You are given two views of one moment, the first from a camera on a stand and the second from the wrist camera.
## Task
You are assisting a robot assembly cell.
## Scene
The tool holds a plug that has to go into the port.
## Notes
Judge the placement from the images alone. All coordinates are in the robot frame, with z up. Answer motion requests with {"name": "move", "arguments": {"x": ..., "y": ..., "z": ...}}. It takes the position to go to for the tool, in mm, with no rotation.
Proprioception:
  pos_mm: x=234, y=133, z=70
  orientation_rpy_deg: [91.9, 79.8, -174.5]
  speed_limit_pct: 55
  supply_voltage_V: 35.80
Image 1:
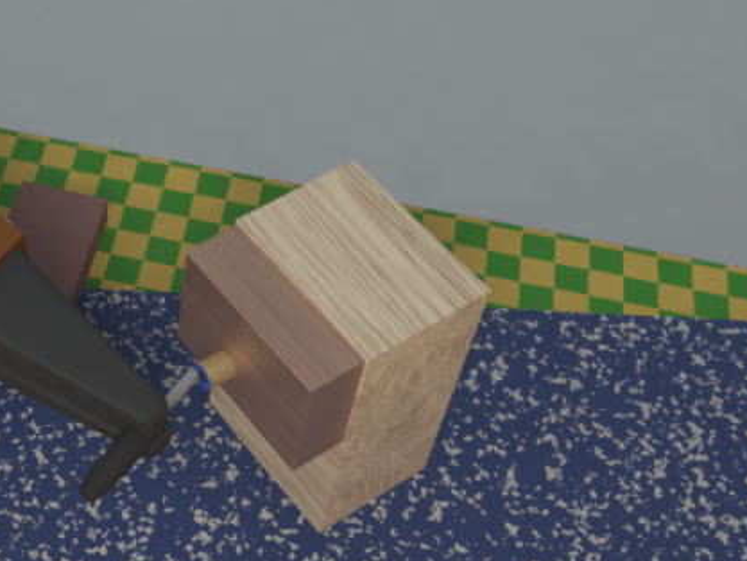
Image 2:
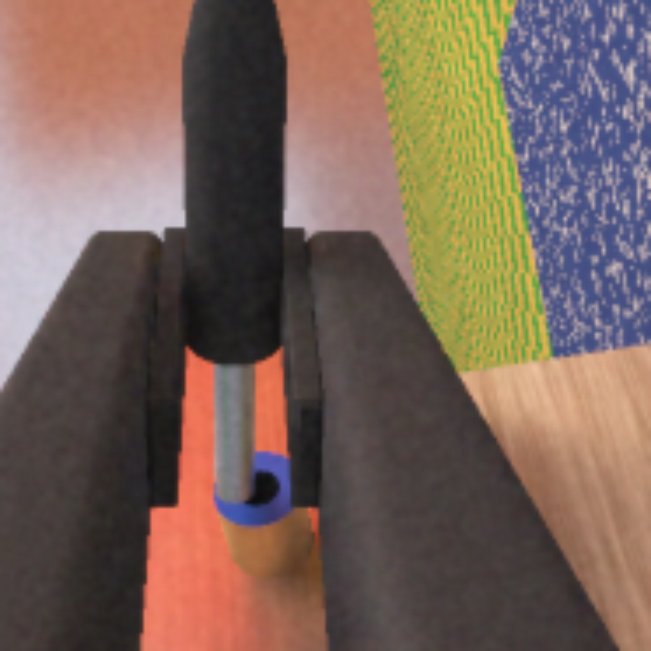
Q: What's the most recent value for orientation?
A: [91.9, 79.8, -174.5]

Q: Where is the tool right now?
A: x=234, y=133, z=70
